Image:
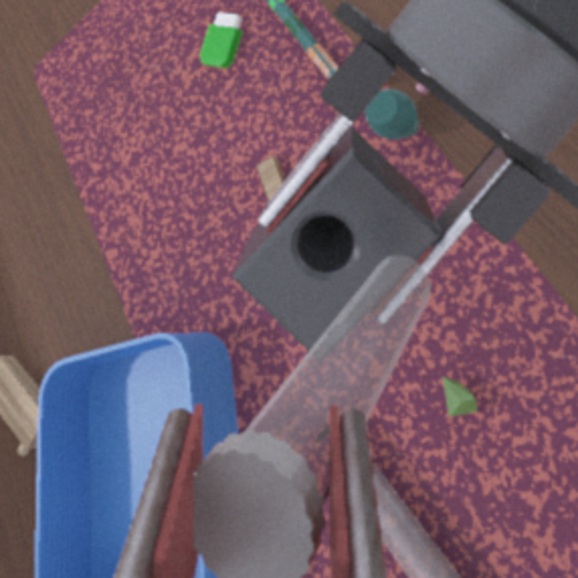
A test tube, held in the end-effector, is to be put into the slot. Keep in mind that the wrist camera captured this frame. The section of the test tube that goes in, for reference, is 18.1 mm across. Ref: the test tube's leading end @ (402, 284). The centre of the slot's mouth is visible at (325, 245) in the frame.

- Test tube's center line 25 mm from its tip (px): (382, 314)
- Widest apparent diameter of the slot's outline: 59 px
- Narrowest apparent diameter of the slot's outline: 57 px
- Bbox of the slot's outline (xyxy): [296, 216, 354, 274]
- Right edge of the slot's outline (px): (354, 244)
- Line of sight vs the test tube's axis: 23 deg
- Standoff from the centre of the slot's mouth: 25 mm
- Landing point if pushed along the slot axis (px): (396, 257)
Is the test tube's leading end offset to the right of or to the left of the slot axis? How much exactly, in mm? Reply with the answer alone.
24 mm right
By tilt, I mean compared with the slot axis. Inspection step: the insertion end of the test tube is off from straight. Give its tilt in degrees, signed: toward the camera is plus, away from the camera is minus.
-2°
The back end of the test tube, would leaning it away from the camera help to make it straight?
Yes
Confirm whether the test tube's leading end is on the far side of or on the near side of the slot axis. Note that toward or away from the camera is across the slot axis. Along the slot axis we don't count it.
Far side
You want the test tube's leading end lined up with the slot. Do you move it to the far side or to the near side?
Near side
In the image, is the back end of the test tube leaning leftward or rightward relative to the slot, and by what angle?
Leftward, 17°
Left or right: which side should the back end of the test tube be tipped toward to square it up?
Right
